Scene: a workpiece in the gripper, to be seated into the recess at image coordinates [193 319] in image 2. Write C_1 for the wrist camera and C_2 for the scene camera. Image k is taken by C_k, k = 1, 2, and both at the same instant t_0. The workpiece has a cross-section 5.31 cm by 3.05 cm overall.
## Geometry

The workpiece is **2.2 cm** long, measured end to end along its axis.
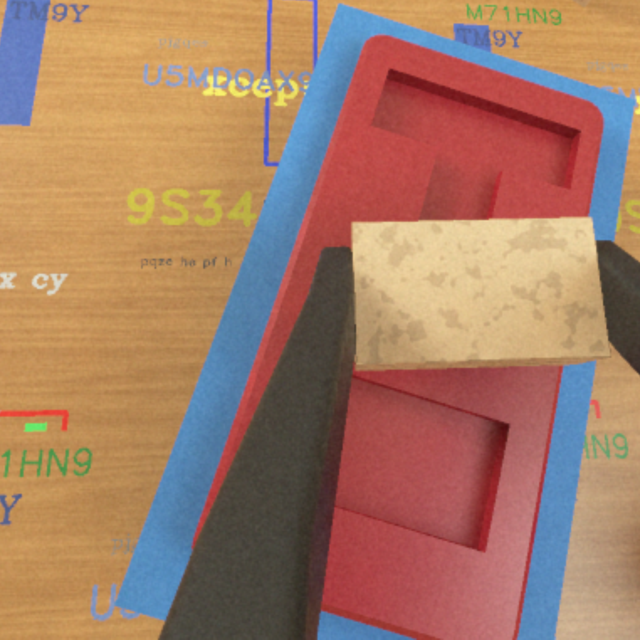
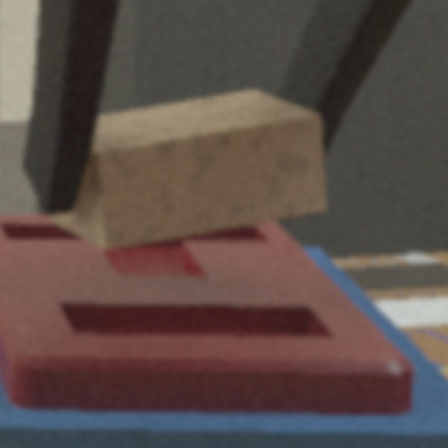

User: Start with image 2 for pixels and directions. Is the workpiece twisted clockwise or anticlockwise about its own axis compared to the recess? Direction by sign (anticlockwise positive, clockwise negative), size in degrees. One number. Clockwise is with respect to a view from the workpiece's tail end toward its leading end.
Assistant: 18
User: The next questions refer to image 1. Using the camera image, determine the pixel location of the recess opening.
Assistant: [396, 454]
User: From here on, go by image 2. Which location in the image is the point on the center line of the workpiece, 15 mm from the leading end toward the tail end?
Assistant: [180, 150]
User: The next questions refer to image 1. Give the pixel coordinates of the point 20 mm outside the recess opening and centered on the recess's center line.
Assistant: [413, 457]
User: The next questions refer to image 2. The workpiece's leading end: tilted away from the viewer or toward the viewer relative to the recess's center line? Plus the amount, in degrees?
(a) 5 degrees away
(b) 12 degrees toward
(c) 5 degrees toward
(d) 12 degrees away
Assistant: a
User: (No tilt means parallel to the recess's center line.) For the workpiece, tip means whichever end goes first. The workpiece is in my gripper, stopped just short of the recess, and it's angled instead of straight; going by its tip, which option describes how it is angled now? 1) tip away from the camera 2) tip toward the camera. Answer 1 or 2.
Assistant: 1
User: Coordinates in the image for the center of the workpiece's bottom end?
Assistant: [185, 215]
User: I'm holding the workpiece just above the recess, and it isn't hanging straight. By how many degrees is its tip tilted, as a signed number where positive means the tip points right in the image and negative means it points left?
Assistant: 5°
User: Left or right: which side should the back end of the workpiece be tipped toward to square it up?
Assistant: Right
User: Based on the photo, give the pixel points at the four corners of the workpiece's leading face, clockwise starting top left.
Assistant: [47, 219], [260, 182], [326, 211], [105, 250]
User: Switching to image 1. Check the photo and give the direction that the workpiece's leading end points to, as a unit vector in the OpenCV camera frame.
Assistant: [-0.01, 0.27, 0.96]
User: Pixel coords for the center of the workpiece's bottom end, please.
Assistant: [460, 305]
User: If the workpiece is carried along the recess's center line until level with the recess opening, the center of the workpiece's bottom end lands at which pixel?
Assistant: [444, 316]
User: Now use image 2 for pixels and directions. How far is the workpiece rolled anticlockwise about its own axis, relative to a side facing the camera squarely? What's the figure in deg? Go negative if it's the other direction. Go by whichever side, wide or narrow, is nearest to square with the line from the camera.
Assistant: 25
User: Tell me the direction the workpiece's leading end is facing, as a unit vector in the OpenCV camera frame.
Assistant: [0.10, 0.98, 0.17]
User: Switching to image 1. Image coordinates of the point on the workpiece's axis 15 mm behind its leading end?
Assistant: [471, 293]
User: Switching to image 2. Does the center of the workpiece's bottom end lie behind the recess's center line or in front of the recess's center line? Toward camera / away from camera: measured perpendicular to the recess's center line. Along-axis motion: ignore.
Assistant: behind
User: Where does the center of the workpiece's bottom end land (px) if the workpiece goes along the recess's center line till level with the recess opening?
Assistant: [184, 283]
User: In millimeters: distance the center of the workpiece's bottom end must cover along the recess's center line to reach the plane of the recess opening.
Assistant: 15.4 mm
